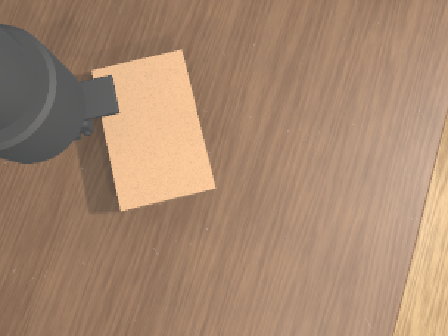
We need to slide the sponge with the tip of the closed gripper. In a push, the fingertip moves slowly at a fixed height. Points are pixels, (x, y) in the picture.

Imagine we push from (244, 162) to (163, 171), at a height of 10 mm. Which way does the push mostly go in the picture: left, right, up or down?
left

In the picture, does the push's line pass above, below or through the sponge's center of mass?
Below it

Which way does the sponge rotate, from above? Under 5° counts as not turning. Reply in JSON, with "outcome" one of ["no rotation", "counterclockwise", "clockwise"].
{"outcome": "clockwise"}
